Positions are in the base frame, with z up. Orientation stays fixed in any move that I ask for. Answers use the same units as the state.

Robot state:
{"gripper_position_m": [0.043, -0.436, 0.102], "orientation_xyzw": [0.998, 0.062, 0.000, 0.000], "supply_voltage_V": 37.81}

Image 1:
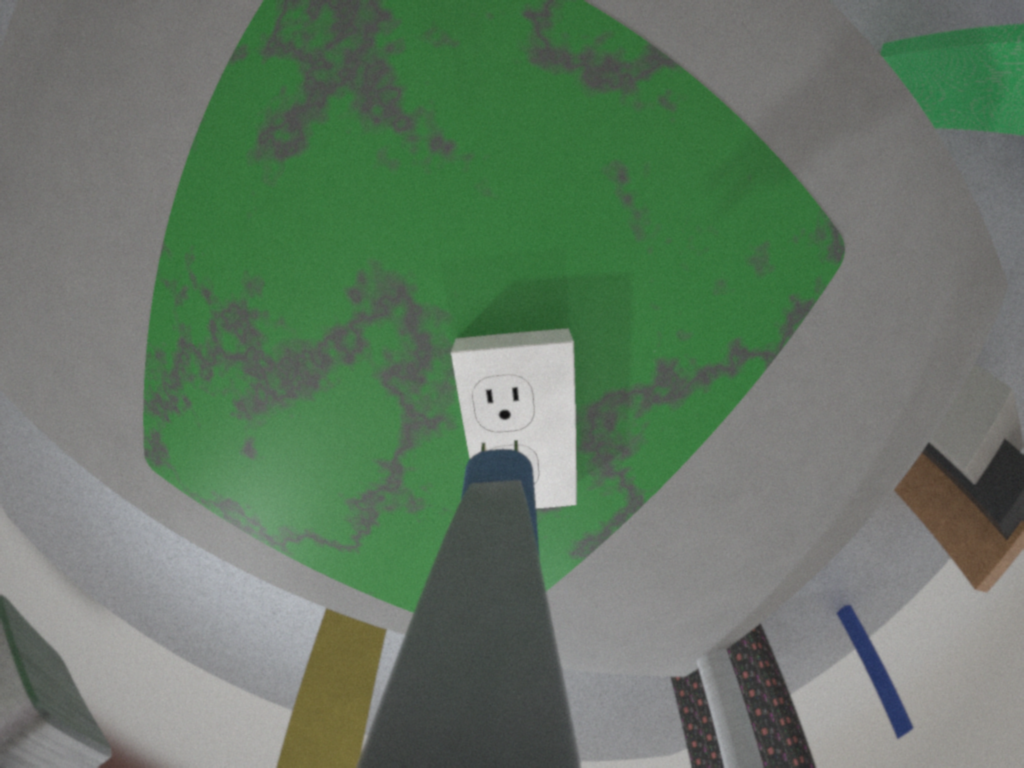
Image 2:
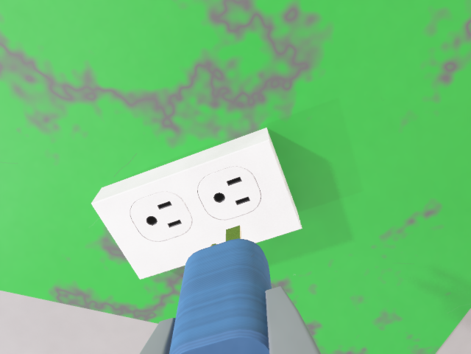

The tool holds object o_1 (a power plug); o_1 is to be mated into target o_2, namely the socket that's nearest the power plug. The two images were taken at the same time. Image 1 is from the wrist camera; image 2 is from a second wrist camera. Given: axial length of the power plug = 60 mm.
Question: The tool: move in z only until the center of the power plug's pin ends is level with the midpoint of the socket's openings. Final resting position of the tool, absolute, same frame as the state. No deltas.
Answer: [0.043, -0.436, 0.059]

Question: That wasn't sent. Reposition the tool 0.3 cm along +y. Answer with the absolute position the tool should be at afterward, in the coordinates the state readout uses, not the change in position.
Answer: [0.043, -0.433, 0.102]
